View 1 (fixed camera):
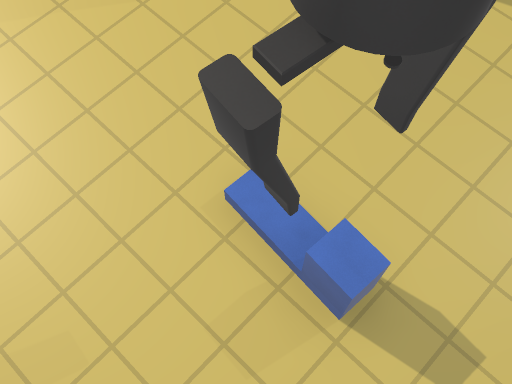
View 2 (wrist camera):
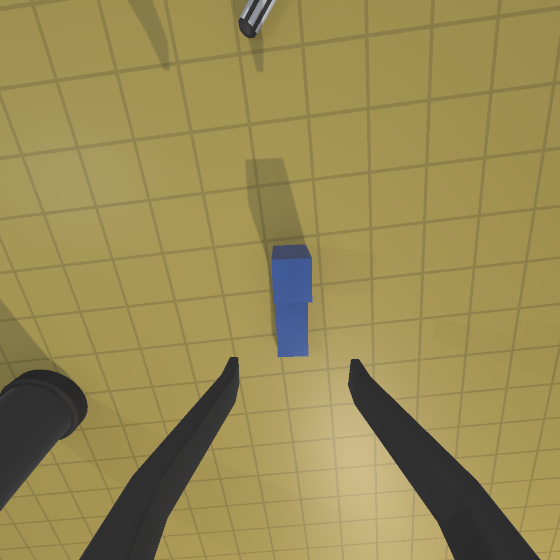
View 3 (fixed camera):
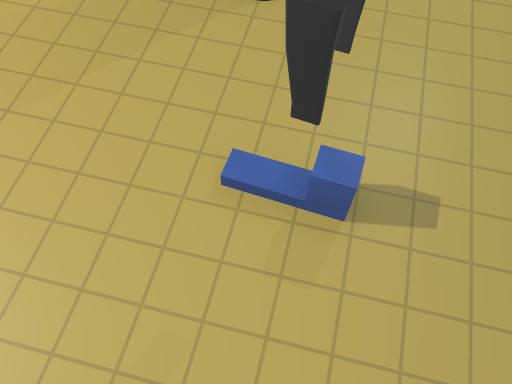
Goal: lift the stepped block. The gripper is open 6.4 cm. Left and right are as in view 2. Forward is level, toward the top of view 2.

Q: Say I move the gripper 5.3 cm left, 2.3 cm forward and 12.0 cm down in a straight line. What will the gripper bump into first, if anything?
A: The stepped block
